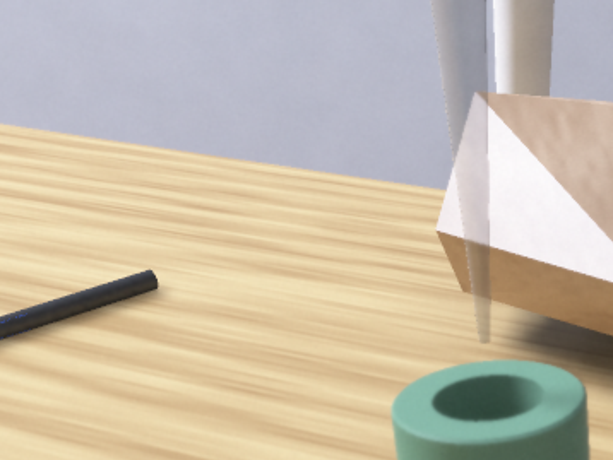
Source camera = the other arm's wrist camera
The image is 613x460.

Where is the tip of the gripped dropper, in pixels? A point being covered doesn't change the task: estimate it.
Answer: [485, 341]
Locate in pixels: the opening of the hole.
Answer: [488, 397]
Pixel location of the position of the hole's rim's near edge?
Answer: [490, 421]
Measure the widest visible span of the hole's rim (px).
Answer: 113 px
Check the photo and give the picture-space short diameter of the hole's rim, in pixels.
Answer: 46 px
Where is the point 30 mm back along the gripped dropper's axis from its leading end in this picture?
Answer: [464, 83]
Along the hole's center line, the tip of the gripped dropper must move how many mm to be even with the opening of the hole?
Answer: 7.0 mm
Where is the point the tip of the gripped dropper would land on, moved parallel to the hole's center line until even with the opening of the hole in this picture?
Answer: [489, 394]
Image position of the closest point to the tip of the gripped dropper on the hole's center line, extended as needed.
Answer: [483, 343]
